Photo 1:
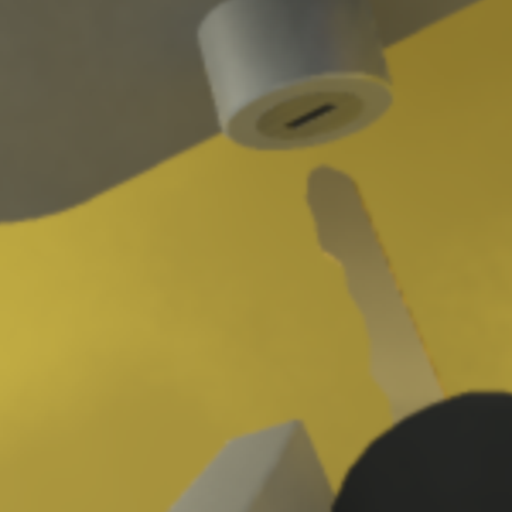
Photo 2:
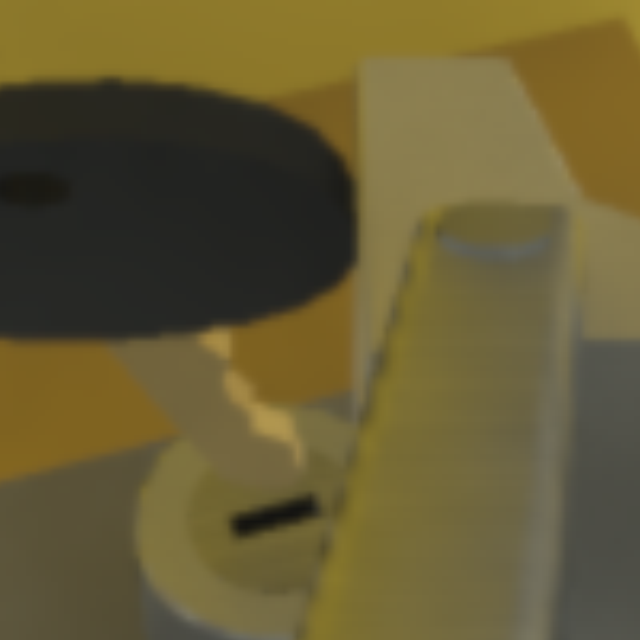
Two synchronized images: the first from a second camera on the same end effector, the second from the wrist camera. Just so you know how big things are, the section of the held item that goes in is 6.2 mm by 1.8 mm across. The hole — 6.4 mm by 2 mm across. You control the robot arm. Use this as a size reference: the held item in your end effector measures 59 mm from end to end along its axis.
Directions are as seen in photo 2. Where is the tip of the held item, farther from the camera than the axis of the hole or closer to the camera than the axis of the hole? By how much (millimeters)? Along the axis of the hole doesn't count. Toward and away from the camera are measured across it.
Closer, 1.3 mm
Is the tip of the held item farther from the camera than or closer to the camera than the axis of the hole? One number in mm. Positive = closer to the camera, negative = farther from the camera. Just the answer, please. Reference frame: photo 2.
1.3
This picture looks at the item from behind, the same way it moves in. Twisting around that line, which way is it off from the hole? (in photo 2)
Clockwise.
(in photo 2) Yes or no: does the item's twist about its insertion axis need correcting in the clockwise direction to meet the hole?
No
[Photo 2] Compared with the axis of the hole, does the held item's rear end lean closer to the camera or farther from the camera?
Closer
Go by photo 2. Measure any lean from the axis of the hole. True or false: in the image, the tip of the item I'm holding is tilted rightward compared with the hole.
True
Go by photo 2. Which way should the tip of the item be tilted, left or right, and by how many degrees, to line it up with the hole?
Left, 12 degrees
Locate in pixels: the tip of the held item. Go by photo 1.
(319, 172)
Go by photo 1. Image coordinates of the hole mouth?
(310, 116)
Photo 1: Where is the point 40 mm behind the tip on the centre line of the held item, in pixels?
(446, 479)
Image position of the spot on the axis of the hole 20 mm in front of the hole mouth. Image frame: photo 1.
(356, 285)
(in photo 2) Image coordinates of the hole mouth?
(275, 516)
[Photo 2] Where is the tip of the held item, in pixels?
(278, 474)
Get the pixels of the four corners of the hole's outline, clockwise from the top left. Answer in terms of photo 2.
(226, 516), (315, 492), (323, 516), (234, 541)
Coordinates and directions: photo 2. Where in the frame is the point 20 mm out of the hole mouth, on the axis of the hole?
(270, 340)
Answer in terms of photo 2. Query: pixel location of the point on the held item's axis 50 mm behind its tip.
(57, 193)
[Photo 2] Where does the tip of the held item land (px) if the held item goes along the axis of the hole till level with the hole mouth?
(279, 532)
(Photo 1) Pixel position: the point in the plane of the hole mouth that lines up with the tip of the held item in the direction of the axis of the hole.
(303, 113)
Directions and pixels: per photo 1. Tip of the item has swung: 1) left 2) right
1
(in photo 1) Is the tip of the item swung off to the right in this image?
No.
